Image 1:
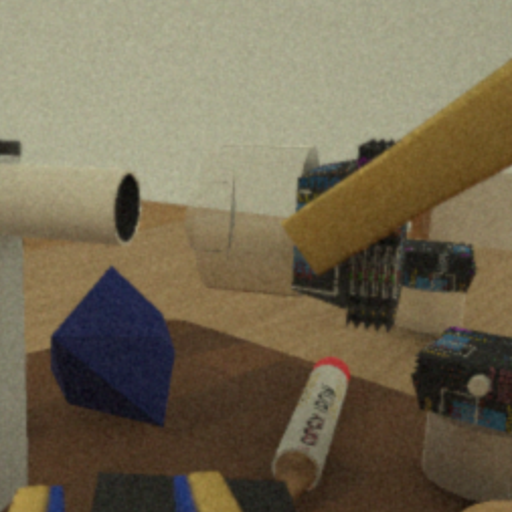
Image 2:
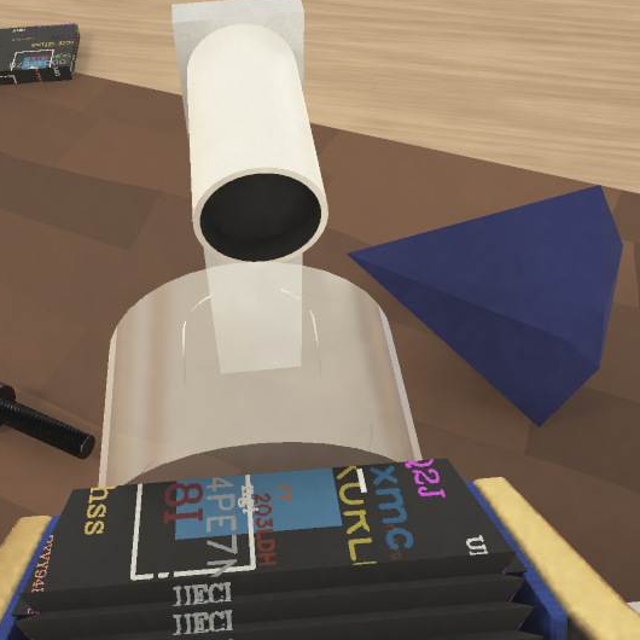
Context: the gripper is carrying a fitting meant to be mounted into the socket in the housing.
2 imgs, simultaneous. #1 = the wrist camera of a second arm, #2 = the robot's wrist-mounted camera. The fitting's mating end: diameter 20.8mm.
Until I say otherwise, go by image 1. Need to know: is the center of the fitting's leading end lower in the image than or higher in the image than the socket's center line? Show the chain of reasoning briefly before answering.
Tip at [195, 215], socket at [127, 208]
Gap along the axis ≈ 23.4 mm
Pushed straight in, it lands at [123, 210]
Its miss has a component of 2.6 px down in the image
Scale that way ≈ 3.2 px/mm
Offset = 2.6 / 3.2 = 0.8 mm
So: lower
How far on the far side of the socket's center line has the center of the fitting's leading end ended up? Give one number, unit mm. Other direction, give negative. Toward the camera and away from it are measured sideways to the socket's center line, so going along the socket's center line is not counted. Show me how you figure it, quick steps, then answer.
Image 1: tip at [195, 215], socket at [127, 208]
Image 2: tip at [248, 326], socket at [260, 220]
Let g be the gap along the axis, d the offset away from image 1's camera, and s the offset downward in image 1
s ≈ 0.8 mm
In image 1 it looks 20.3 mm out along the axis: 0.93 g + 0.37 d = 20.3
In image 2 it looks -4.0 mm across the axis (right is positive): 0.98 d - 0.21 s = -4.0
Solving: g = 23.4 mm, d = -3.9 mm
So: -3.9
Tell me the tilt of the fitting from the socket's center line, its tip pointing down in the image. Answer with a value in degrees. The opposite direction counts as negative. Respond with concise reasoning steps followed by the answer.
Tip at [195, 215]
50 mm back along its center line: [374, 226]
If it were straight, that would be at [374, 227]
The difference has a component of 1.6 px up in the image
At about 3.7 px/mm, that's 1.6 / 3.7 = 0.4 mm
Its back end leans asin(0.4 / 50) = 0° that way
So: 0
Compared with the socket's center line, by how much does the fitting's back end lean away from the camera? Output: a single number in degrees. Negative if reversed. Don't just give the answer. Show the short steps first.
If it were straight, the fitting would be seen about 74° from end-on
It's seen about 73° from end-on
Its back end leans 74 - 73 = 1° closer to the camera, so its tip points farther from the camera
So: -1
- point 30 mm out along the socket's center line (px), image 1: [221, 214]
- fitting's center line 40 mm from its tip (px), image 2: [269, 585]
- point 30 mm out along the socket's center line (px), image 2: [278, 357]
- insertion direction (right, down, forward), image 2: [-0.08, -0.74, 0.66]
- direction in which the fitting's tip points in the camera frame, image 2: [-0.07, -0.74, 0.67]
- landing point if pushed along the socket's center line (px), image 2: [238, 222]
